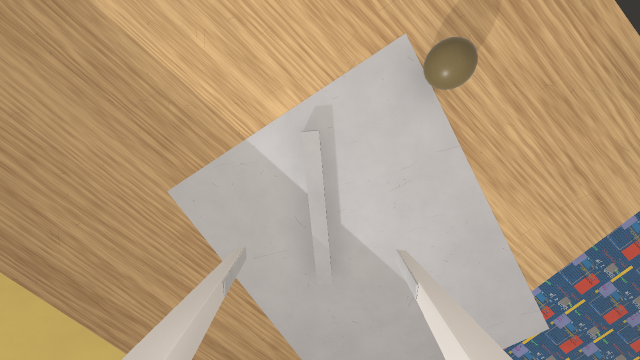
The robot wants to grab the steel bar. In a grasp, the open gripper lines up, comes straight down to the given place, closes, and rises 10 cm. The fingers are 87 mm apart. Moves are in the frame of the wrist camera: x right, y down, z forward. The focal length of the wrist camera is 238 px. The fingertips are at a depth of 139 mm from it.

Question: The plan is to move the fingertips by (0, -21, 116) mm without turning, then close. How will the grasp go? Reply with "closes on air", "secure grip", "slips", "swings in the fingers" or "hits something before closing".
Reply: secure grip

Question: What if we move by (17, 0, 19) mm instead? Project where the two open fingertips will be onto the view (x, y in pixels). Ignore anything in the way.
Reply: (280, 244) and (412, 246)
